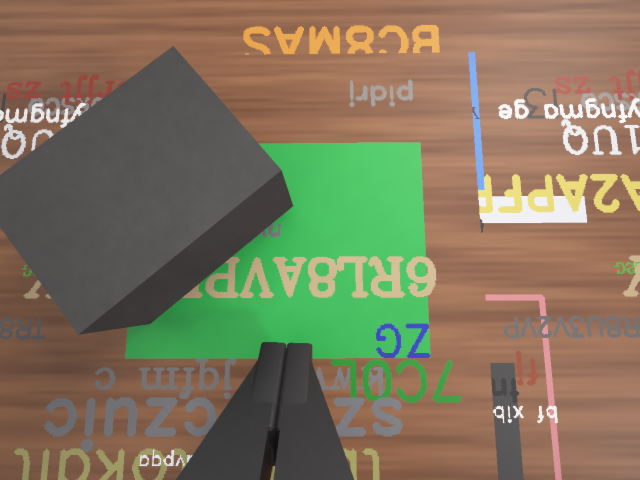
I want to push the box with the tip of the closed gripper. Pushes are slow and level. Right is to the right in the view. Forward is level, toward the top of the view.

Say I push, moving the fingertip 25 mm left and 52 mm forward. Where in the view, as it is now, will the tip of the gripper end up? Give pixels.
(211, 185)

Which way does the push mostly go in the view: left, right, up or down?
up

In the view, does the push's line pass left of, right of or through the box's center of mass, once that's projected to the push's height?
Right of it

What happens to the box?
It slides, and turns counterclockwise by about 30° (seen from above).

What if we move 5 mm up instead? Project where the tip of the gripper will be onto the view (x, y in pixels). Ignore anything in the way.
(285, 363)

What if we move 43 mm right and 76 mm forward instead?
(424, 114)
